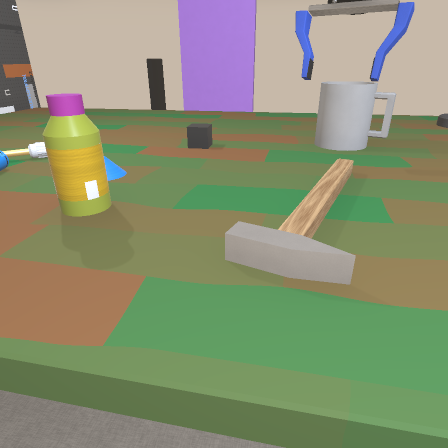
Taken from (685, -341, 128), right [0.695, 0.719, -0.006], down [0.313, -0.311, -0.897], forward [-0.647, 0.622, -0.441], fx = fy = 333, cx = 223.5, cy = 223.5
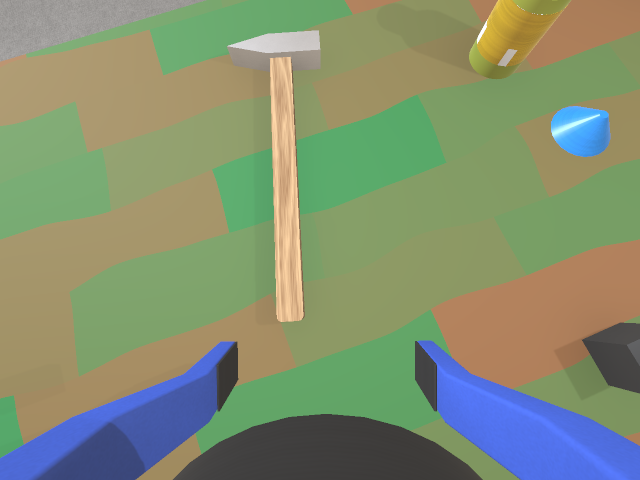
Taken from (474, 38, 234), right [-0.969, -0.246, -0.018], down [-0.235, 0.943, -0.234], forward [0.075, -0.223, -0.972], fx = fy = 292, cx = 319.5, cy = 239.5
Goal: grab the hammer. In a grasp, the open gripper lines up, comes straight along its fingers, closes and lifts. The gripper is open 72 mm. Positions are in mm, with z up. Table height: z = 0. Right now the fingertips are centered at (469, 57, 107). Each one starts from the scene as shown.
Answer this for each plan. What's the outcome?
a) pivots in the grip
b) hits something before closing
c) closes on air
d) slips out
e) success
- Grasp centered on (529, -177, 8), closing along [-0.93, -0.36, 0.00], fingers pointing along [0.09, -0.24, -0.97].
b
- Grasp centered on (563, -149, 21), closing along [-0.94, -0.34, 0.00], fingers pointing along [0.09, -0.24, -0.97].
c
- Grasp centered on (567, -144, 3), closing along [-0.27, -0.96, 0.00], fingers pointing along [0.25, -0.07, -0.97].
b
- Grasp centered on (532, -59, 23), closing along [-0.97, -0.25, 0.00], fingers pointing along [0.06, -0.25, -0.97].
c
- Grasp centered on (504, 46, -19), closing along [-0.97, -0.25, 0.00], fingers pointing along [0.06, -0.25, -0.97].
b
